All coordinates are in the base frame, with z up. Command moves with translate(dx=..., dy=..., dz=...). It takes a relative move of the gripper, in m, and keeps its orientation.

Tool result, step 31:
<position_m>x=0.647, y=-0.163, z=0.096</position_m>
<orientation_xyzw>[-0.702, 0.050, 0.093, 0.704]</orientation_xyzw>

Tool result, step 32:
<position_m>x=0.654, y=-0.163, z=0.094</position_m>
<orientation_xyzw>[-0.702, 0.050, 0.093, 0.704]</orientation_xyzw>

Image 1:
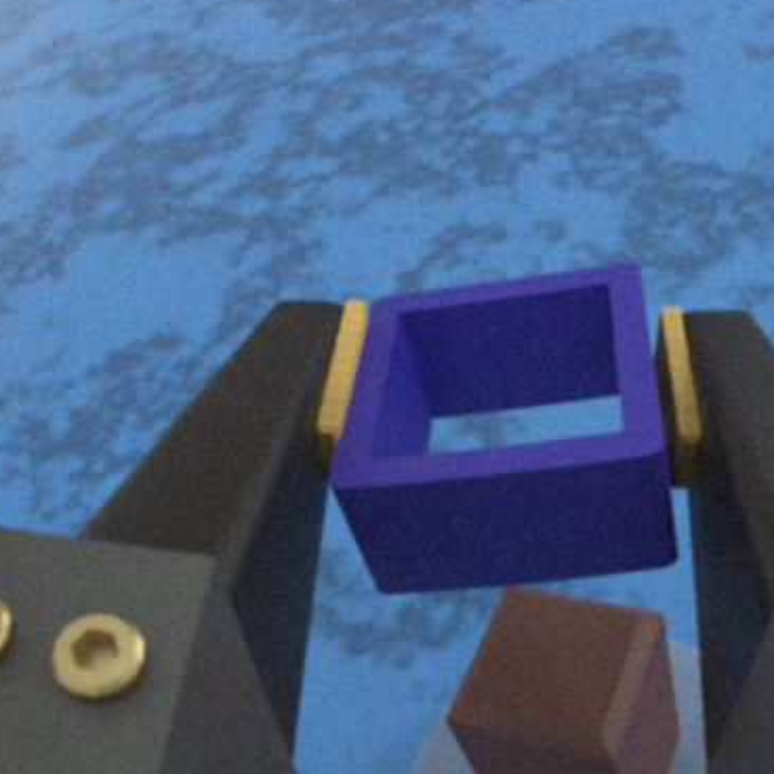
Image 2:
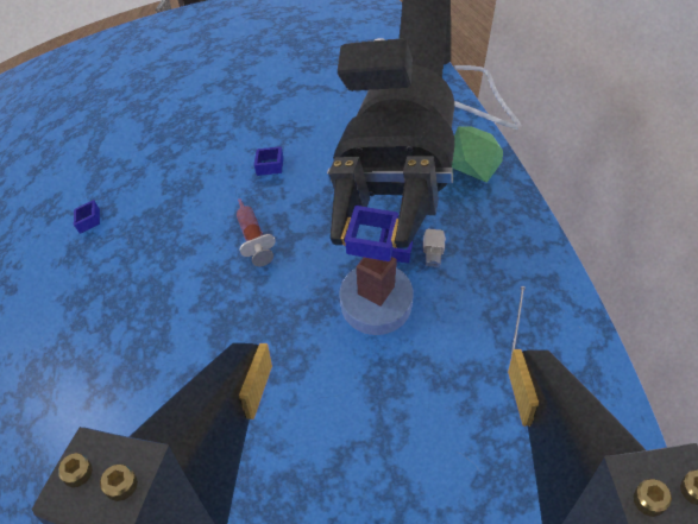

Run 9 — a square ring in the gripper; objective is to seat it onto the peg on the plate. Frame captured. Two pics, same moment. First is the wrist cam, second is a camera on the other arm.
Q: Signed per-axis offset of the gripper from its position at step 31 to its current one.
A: x=0.007, y=0.000, z=-0.002
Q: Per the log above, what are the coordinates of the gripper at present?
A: x=0.654, y=-0.163, z=0.094
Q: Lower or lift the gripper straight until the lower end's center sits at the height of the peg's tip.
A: translate(dx=0.000, dy=0.000, dz=-0.028)
